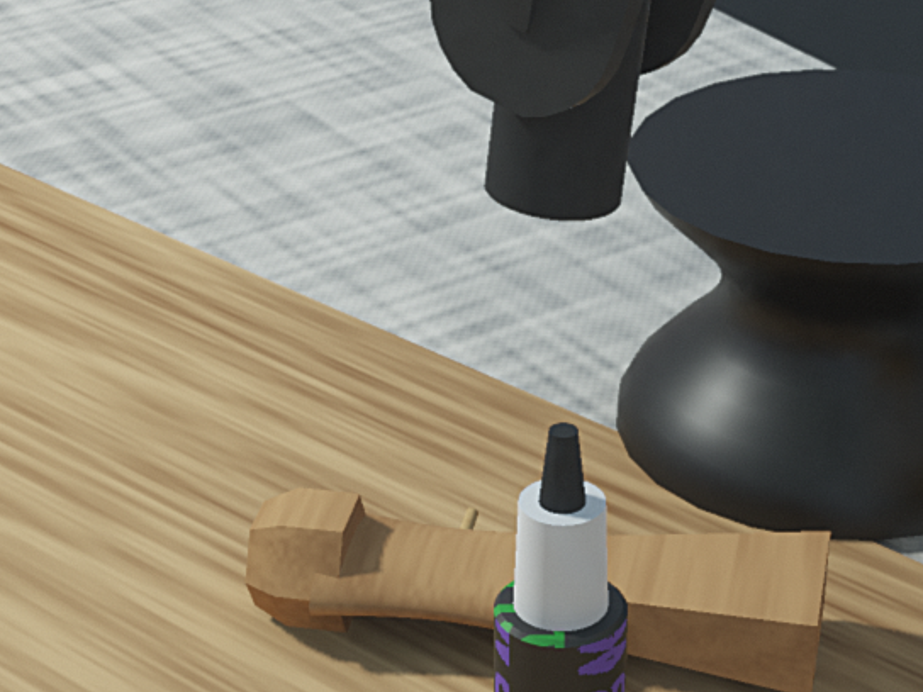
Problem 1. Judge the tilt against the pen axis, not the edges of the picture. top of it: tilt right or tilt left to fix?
left

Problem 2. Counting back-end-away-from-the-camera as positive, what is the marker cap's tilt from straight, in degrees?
5 degrees

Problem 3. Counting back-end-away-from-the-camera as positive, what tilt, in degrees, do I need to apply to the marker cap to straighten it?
-5 degrees

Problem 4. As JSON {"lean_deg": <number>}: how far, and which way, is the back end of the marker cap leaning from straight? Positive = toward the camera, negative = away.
{"lean_deg": -5}

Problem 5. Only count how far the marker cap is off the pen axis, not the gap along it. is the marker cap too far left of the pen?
yes

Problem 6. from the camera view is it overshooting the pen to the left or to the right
to the left
